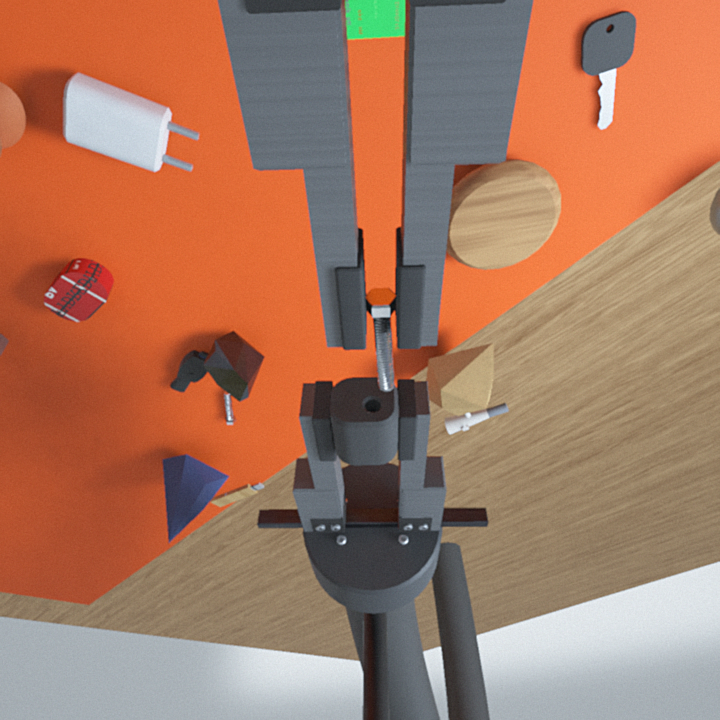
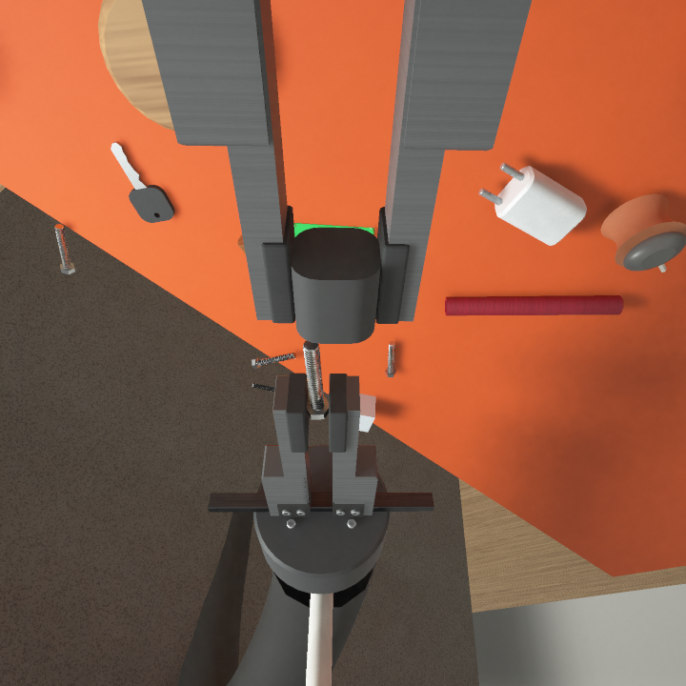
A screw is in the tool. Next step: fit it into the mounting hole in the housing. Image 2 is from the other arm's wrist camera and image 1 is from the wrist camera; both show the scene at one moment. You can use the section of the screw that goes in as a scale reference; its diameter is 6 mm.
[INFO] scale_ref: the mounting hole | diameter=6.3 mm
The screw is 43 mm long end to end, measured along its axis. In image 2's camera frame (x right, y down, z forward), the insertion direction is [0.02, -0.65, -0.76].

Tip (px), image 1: (386, 385)
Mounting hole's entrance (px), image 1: (372, 404)
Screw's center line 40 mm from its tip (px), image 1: (380, 302)
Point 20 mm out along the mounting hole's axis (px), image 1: (371, 369)
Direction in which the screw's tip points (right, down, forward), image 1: [0.07, 0.67, 0.74]
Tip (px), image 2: (310, 344)
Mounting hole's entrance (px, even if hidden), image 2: (325, 324)
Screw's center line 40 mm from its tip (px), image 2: (317, 407)
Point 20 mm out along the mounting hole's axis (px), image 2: (326, 362)
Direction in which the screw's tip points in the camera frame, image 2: [-0.01, -0.65, -0.76]
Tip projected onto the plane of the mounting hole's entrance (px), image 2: (309, 323)
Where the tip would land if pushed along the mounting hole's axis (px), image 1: (386, 403)
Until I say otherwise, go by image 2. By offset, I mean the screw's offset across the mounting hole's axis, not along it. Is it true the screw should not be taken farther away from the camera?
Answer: Yes
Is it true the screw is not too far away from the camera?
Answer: No
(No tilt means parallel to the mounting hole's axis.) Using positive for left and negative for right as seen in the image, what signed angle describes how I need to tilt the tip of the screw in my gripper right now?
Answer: -2°
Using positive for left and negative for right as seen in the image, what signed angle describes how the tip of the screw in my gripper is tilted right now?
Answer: 2°
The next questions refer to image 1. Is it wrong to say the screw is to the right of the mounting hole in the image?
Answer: No
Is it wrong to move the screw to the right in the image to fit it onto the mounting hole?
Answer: Yes
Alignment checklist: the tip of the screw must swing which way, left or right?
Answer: left
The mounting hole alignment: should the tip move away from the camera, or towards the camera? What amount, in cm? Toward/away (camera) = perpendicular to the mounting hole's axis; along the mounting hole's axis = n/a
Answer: Towards, 0.04 cm
